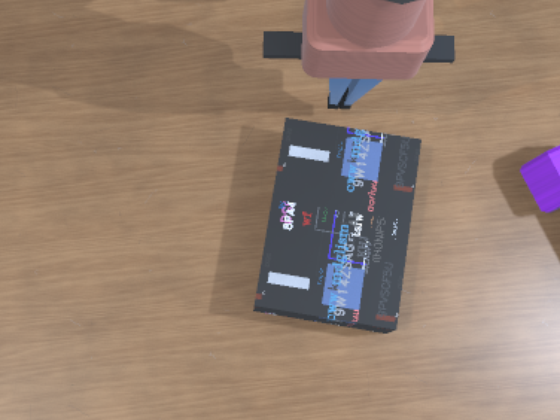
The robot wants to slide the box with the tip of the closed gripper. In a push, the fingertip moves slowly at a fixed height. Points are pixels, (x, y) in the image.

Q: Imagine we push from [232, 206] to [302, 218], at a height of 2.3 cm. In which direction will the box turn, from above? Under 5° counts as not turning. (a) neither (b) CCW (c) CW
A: a
